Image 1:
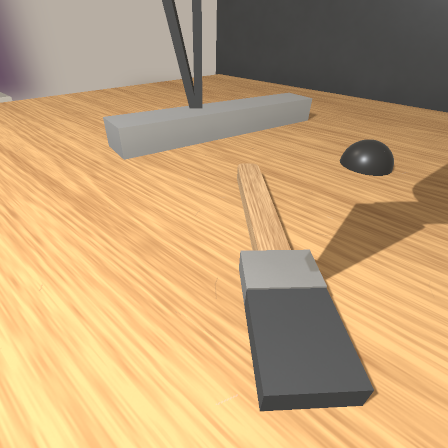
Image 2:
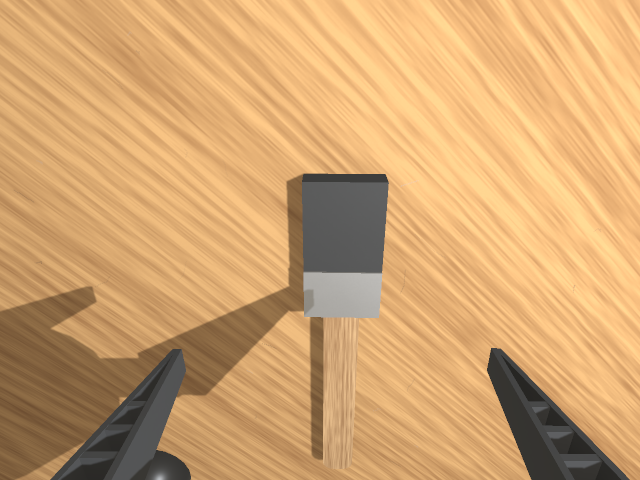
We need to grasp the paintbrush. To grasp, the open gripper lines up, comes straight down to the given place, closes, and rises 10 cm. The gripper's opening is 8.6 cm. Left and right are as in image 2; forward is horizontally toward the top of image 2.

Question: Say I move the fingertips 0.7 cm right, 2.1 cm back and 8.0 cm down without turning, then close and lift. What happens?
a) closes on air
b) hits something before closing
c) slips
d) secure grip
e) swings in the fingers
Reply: a

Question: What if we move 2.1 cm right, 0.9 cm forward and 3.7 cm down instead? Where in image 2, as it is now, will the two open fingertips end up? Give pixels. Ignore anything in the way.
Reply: (272, 270) and (520, 268)

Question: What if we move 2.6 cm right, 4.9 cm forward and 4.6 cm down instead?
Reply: (283, 149) and (548, 144)

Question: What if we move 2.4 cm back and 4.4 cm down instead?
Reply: (226, 331) and (442, 331)

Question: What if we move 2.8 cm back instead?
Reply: (196, 429) and (473, 430)

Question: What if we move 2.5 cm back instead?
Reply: (195, 422) and (474, 423)

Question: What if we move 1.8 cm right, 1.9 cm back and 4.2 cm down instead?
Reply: (268, 324) and (491, 323)

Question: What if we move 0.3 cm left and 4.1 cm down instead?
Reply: (210, 284) and (445, 282)
